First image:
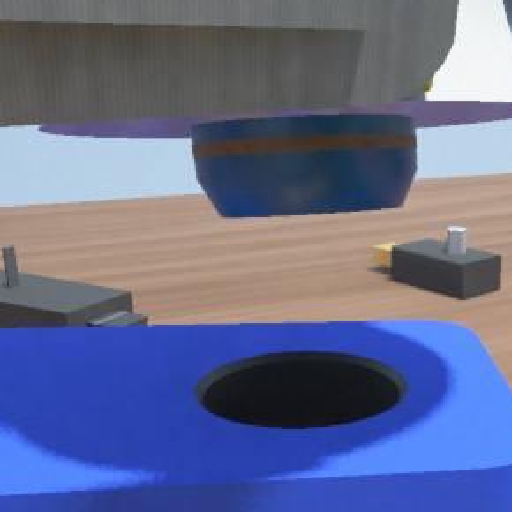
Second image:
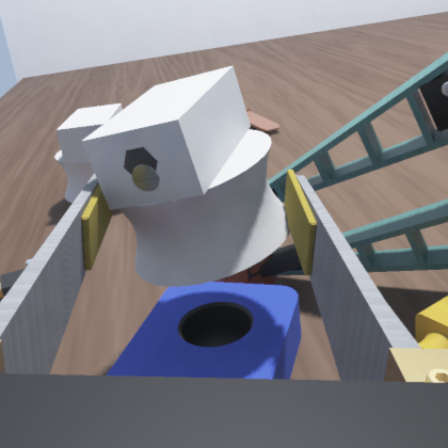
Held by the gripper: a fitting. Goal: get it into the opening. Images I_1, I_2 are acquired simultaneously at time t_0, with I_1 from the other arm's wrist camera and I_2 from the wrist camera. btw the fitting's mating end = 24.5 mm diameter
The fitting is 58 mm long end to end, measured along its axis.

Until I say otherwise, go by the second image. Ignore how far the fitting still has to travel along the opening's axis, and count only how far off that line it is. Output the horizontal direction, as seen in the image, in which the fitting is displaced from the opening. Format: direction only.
right
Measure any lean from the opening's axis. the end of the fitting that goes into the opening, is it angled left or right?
right
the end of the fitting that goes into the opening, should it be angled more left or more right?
left
